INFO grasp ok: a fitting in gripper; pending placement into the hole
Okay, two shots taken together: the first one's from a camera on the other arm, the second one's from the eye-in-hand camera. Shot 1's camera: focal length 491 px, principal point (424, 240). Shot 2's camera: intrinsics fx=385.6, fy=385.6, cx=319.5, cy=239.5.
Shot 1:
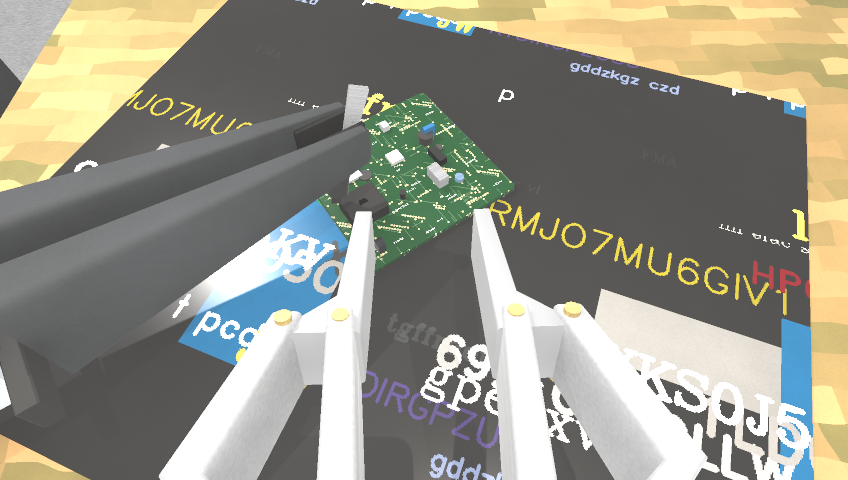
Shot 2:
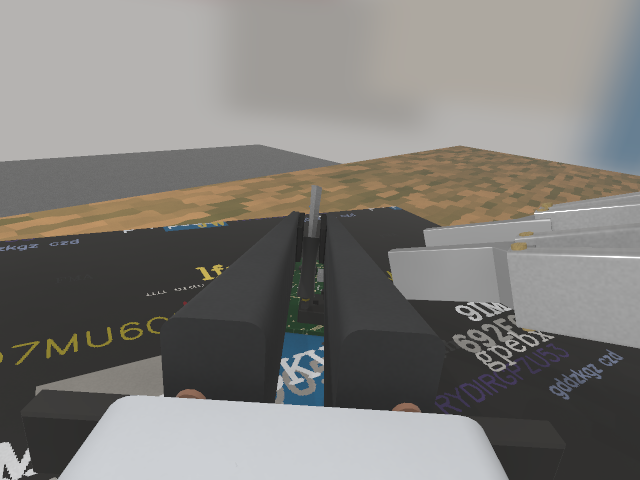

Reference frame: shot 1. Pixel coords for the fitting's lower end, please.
(335, 201)

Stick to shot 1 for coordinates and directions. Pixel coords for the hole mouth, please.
(362, 201)

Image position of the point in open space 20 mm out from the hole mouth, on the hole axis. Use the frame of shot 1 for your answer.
(357, 173)

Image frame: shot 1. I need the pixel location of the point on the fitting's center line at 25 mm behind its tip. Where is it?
(344, 158)

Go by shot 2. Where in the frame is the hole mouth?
(315, 302)

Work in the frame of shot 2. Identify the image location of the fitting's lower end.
(304, 308)

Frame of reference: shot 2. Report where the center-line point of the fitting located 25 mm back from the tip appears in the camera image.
(309, 256)

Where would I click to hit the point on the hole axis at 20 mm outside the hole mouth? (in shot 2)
(319, 266)

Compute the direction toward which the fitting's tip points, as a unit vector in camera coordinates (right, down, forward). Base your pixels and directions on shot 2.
[-0.10, 0.99, 0.03]

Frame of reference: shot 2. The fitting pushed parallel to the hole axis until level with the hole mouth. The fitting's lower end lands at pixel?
(303, 312)

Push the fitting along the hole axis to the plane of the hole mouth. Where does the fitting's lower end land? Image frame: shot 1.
(336, 204)

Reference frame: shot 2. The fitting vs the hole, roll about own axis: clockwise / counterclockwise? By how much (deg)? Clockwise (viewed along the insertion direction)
Can't tell exactly from this view: probably between 38° clockwise and 9° clockwise. A closer look or another angle would help.

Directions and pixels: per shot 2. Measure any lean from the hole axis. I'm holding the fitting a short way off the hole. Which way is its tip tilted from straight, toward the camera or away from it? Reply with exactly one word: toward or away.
toward

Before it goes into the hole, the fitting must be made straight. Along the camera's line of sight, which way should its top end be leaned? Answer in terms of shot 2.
Toward the camera

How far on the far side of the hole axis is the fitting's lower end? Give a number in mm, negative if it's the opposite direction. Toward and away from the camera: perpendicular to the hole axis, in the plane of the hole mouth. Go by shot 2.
-10.8

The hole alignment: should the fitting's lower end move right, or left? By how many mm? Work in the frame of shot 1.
12.0 mm right

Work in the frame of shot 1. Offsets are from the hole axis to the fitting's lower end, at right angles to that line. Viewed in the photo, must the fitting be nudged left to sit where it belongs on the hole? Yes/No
No

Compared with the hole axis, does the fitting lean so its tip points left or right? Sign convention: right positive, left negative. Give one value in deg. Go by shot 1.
-18
